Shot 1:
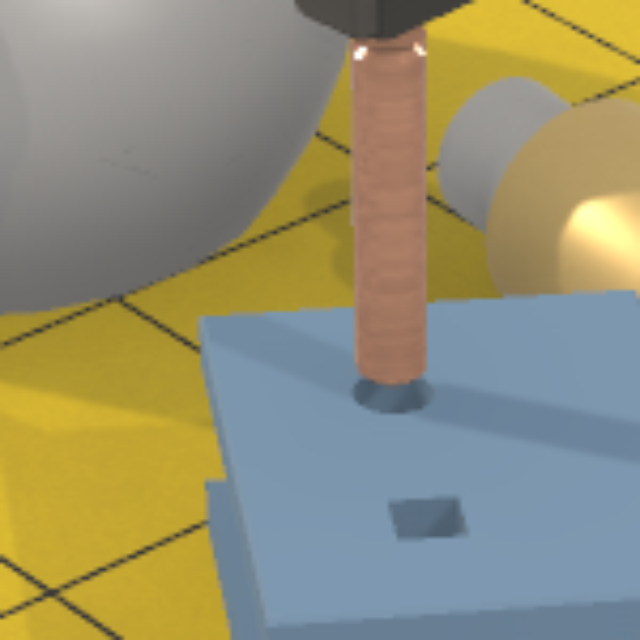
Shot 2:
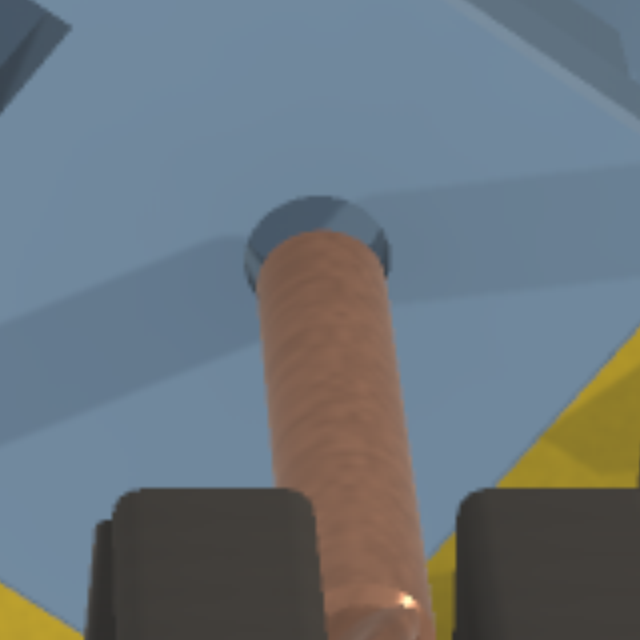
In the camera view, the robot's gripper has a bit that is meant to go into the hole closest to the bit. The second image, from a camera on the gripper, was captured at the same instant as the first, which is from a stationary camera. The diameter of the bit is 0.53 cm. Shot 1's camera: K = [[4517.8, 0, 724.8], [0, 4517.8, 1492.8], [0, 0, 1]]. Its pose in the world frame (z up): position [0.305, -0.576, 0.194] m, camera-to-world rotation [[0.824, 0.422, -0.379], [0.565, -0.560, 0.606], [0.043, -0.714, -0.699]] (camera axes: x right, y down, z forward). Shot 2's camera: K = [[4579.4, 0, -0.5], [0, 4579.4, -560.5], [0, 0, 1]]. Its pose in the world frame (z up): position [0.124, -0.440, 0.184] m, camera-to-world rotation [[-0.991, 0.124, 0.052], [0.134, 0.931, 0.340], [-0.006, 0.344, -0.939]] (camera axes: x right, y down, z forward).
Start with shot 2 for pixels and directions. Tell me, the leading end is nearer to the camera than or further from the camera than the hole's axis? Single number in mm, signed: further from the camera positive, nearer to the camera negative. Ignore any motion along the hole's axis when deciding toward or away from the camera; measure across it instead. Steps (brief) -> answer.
Shot 2: leading end at [320, 280], hole at [317, 260]
Shot 1: leading end at [391, 370], hole at [393, 392]
Let g be the gap along the axis, d the offset away from shot 2's camera, and s the offset to the right in shot 2
s ≈ 0.0 mm
In shot 2 it looks 0.8 mm out along the axis: 0.51 g + 0.86 d = 0.8
In shot 1 it looks 1.6 mm out along the axis: 0.86 g + 0.4 d + 0.32 s = 1.6
Solving: g = 2.0 mm, d = -0.2 mm
Final answer: -0.2
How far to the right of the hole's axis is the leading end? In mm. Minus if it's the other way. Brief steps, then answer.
Leading end at [320, 280], hole at [317, 260]
Gap along the axis ≈ 1.9 mm
Pushed straight in, it lands at [318, 257]
Its miss has a component of 0.9 px to the right
Scale that way ≈ 24.26 px/mm
Offset = 0.9 / 24.26 = 0.0 mm
Final answer: 0.0
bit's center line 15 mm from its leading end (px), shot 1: [389, 183]
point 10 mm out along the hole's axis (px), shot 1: [392, 269]
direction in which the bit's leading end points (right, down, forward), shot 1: [-0.04, 0.71, 0.70]
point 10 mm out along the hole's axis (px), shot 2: [332, 390]
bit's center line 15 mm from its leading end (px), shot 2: [344, 485]
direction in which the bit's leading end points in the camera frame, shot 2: [0.01, -0.34, 0.94]
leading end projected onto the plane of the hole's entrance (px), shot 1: [391, 392]
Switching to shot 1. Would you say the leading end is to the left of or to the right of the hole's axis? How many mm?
0.1 mm left
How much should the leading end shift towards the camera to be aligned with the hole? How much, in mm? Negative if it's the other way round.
-0.1
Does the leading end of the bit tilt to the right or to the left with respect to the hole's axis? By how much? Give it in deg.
0°
